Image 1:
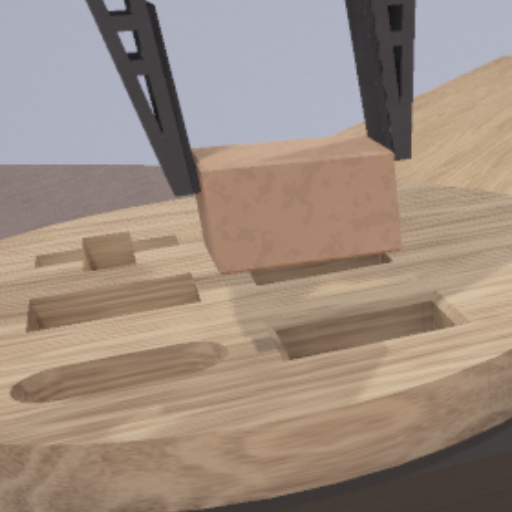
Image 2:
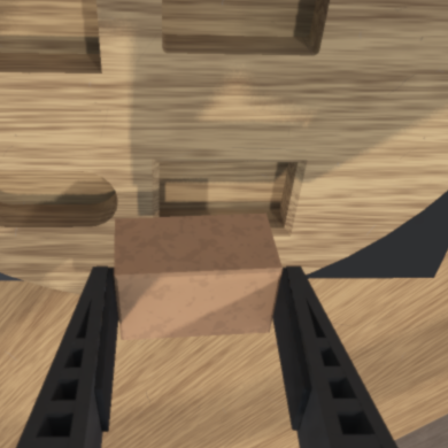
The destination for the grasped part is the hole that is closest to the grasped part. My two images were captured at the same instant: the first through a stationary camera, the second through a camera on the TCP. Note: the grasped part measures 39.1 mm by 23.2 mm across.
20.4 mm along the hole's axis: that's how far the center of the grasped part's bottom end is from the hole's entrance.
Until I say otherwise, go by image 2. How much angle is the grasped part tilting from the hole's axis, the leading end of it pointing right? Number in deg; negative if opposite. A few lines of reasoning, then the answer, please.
Leading end at [189, 248]
20 mm back along its center line: [196, 301]
If it were straight, that would be at [193, 301]
The difference has a component of 3.0 px right
At about 4.03 px/mm, that's 3.0 / 4.03 = 0.7 mm
Its back end leans asin(0.7 / 20) = 2° that way, so its leading end points left
Answer: -2
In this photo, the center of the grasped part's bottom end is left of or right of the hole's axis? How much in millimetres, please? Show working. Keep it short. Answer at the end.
Leading end at [189, 248], hole at [225, 200]
Gap along the axis ≈ 20.4 mm
Pushed straight in, it lands at [186, 203]
Its miss has a component of 39.4 px left
Scale that way ≈ 3.35 px/mm
Offset = 39.4 / 3.35 = 11.8 mm
Answer: 11.8 mm left
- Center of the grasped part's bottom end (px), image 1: [303, 249]
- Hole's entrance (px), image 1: [366, 322]
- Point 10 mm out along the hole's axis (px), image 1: [359, 282]
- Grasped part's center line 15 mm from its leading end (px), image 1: [293, 182]
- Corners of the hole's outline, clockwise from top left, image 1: [272, 322], [430, 292], [460, 322], [291, 356]
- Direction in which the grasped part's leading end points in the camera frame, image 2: [-0.08, -0.72, 0.68]
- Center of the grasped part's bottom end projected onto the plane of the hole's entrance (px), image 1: [318, 333]
